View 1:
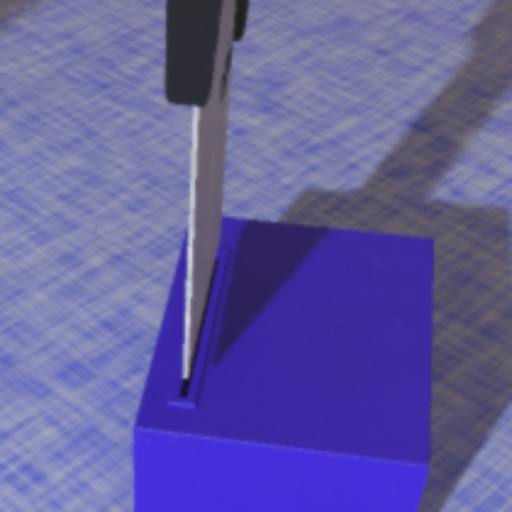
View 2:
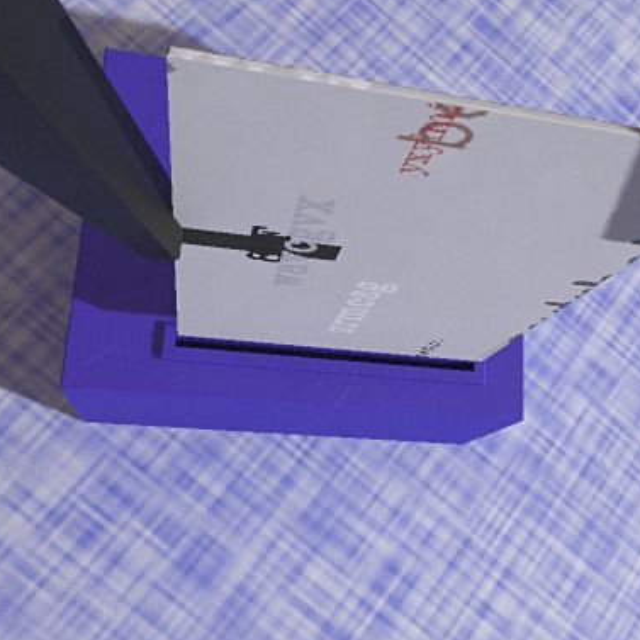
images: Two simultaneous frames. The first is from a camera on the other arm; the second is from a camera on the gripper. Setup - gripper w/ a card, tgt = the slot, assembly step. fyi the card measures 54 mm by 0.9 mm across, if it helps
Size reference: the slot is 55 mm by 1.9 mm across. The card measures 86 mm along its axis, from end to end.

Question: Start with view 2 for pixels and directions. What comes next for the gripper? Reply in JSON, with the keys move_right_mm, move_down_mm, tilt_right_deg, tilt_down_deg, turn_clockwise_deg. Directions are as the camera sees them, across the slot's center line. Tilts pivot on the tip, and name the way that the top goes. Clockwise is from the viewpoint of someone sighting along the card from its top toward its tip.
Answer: {"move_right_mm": 0.0, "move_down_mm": 0.3, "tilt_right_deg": 0, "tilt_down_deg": 0, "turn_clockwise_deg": 0}

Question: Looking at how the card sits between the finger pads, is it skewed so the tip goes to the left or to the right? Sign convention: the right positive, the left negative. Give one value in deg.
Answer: -16

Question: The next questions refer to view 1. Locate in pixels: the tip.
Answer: (203, 302)

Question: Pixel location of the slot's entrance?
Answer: (201, 319)

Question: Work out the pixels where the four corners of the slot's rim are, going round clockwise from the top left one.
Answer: (212, 252), (220, 253), (187, 396), (179, 395)

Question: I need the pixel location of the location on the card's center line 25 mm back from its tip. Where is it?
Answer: (207, 211)

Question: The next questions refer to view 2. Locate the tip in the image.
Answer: (337, 346)

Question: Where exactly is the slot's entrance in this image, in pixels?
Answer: (332, 354)

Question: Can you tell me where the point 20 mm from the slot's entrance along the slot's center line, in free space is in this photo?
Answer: (352, 327)

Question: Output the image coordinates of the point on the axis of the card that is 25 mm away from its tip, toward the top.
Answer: (364, 308)

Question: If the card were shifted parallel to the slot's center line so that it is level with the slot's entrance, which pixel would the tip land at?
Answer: (332, 353)

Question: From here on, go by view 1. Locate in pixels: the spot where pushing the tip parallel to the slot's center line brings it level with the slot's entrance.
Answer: (202, 319)
